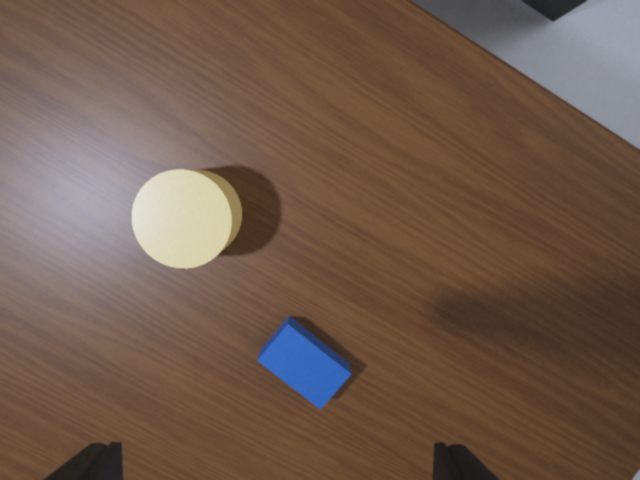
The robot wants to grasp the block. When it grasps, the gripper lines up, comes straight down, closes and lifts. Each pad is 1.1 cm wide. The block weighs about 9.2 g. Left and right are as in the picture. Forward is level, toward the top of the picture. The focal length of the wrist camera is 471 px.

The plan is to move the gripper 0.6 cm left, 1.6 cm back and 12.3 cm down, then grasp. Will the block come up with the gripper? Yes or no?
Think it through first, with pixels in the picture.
Open fingertips: (218, 334) and (350, 335)
Their height above the table: 0.5 cm
Way in: clear.
The fingers overlap it by 0.7 cm from their tips.
They meet a corner or a slope.
That's too steep for friction to hold.
Answer: No

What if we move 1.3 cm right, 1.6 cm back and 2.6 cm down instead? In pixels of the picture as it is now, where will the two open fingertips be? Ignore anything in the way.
(217, 462) and (453, 463)

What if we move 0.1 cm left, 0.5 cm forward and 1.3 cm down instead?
(137, 411) and (411, 413)
